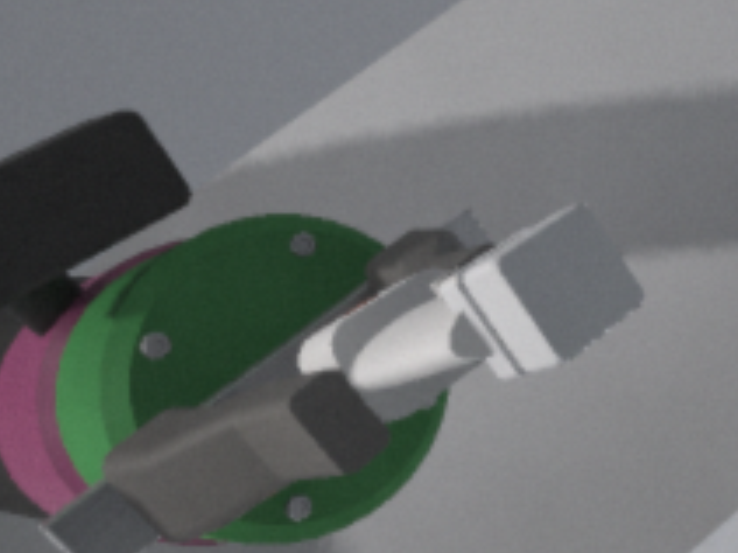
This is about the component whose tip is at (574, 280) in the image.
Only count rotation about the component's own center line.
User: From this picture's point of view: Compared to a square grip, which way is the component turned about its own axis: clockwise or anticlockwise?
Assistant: Clockwise
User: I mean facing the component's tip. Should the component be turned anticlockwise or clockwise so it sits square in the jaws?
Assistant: Anticlockwise
